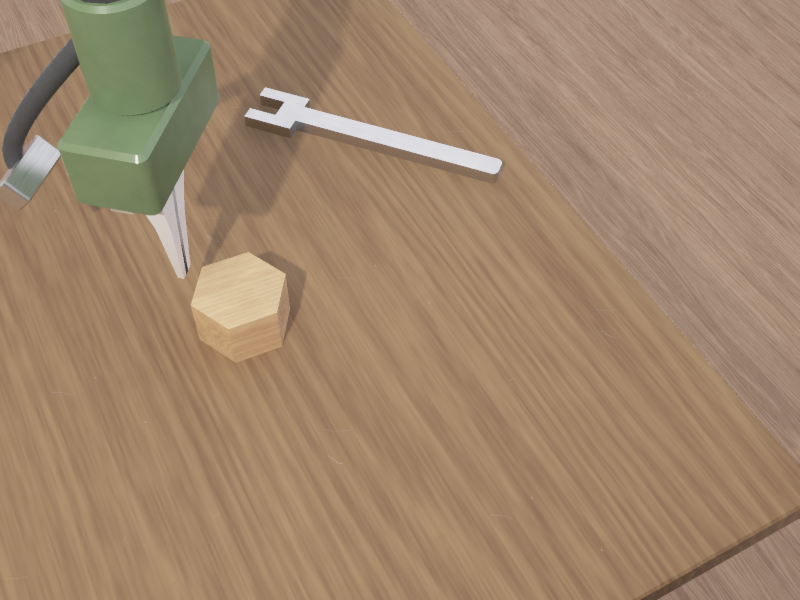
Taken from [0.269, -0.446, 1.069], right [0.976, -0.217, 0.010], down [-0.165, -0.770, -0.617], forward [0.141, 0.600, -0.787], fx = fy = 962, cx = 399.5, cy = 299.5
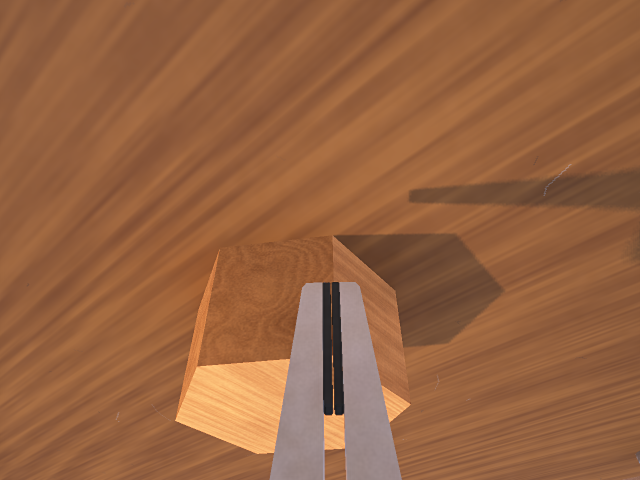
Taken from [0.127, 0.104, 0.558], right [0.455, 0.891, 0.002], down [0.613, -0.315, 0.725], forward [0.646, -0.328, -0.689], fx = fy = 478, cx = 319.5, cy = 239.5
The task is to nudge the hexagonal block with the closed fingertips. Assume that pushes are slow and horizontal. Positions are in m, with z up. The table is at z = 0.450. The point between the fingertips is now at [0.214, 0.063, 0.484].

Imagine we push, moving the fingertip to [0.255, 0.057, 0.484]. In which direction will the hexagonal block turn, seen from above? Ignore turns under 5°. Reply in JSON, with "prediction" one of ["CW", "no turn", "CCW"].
{"prediction": "CW"}
